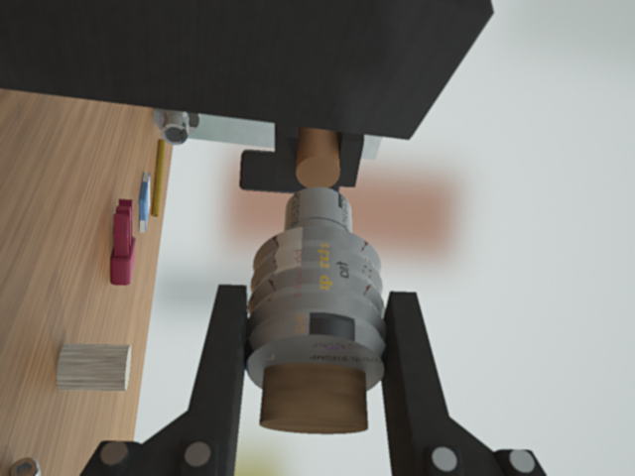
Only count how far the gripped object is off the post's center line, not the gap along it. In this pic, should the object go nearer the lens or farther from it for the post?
Nearer

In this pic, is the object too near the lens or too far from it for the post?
Too far

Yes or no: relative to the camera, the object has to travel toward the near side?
Yes
